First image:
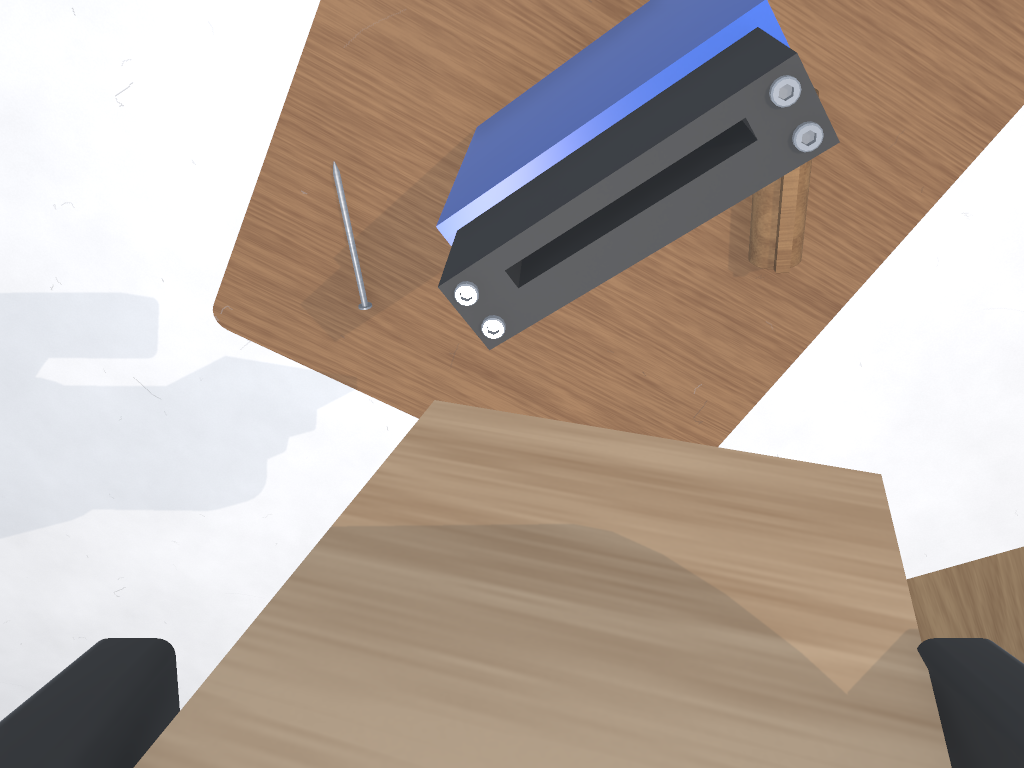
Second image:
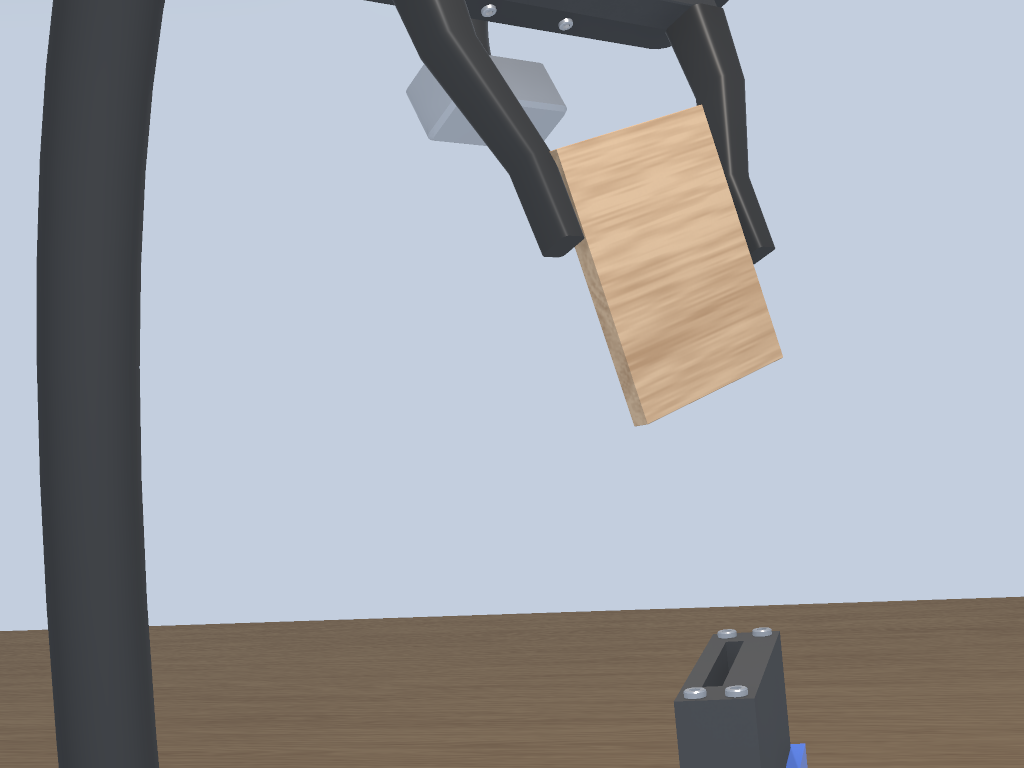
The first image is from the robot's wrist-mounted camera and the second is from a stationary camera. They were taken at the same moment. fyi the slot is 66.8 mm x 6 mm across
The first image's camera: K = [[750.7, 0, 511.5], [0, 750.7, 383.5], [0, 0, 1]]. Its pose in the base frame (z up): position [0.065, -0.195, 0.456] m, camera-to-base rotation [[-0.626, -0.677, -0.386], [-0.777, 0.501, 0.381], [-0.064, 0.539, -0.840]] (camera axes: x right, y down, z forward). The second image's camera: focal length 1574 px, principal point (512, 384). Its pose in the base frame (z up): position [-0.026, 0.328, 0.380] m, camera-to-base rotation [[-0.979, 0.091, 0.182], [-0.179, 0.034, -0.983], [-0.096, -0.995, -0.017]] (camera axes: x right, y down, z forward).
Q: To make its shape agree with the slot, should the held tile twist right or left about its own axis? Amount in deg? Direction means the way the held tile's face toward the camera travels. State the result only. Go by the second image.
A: 36° right
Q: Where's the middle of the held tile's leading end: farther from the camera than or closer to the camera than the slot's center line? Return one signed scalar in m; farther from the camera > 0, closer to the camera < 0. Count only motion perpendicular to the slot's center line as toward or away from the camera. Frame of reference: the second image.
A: -0.0066
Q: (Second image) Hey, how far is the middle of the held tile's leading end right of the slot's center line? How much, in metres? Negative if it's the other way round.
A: 0.0041
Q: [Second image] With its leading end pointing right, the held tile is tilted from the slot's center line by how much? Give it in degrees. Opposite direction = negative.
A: 13
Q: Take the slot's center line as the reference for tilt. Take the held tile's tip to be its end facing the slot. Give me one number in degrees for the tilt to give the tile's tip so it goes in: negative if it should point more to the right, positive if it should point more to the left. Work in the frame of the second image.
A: +13°
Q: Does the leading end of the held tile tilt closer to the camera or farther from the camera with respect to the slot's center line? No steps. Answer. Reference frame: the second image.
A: farther
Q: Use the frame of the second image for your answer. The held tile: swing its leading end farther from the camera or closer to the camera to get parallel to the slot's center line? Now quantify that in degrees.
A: 6° closer
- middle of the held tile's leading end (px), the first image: (639, 449)
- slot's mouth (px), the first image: (623, 209)
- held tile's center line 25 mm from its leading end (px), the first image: (611, 554)
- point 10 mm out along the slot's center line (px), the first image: (626, 224)
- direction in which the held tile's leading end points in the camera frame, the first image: [0.29, -0.44, 0.85]
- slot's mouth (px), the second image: (724, 662)
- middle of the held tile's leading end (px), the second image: (711, 390)
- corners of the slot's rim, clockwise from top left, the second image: (725, 641), (743, 640), (722, 686), (701, 686)
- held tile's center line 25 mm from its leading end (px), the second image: (686, 314)
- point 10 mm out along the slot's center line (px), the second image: (721, 630)
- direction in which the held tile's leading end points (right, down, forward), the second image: [0.32, 0.94, 0.10]
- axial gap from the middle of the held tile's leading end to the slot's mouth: 0.0856 m
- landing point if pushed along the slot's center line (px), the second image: (737, 665)
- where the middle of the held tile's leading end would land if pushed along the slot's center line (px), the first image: (612, 238)
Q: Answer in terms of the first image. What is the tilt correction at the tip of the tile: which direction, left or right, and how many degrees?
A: Left, 12°
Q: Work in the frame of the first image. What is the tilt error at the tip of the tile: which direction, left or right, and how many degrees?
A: Right, 12°
